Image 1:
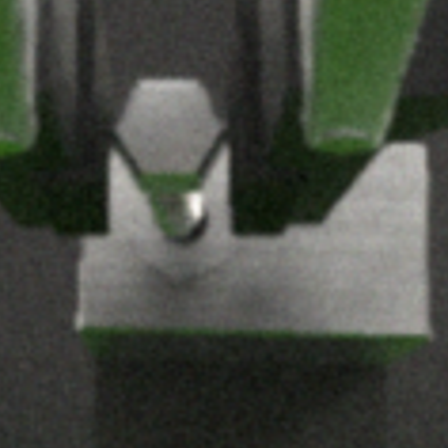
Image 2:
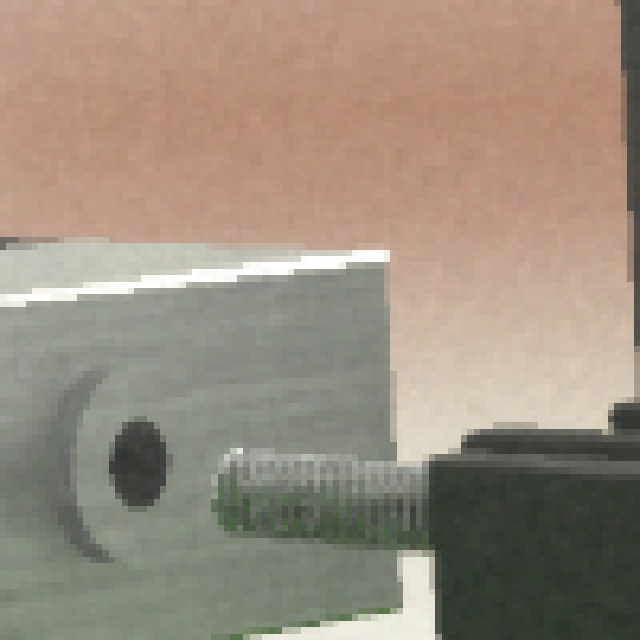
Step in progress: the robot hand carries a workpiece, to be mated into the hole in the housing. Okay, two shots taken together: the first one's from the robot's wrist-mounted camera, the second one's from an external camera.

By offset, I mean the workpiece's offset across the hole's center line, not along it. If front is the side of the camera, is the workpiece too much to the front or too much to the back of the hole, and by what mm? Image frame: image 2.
Too much to the front, 1.3 mm.
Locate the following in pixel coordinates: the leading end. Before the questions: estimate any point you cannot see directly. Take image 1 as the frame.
[174, 212]
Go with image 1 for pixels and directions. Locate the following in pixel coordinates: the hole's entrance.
[183, 221]
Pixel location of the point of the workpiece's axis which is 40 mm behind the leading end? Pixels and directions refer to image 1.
[169, 132]
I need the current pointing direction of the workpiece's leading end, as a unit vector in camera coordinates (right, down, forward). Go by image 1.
[0.04, 0.09, 1.00]
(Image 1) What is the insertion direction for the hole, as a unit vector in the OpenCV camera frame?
[0.03, 0.11, 0.99]
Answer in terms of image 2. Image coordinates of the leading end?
[236, 492]
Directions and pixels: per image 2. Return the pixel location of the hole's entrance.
[139, 464]
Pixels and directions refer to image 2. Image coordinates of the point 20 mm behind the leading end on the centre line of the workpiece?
[416, 508]
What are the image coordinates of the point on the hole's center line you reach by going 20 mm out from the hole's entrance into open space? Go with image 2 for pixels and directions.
[316, 476]
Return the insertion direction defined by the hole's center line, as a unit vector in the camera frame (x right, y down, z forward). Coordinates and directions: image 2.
[-0.62, 0.04, 0.78]
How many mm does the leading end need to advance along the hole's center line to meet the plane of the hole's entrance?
12.2 mm
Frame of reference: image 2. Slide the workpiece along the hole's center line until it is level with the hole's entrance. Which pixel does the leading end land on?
[129, 485]
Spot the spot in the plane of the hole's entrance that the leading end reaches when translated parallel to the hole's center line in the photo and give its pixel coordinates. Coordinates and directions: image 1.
[174, 231]
